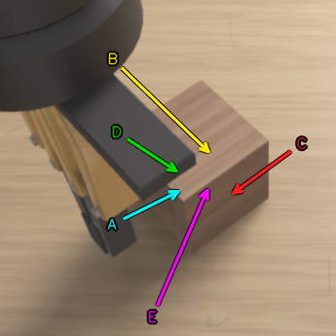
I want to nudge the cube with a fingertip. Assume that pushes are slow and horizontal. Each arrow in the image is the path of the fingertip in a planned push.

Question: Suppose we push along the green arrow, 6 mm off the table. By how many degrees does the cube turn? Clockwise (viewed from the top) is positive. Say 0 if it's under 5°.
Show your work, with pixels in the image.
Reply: The push goes from (128, 139) to (176, 170).
In the image, it goes mostly right.
The center of mass is at (197, 167). Projected to the push's height, it's at (200, 187).
The push's line passes through the center of mass.
Pushing right, through the center of mass, slides it with almost no turn.
Answer: 0
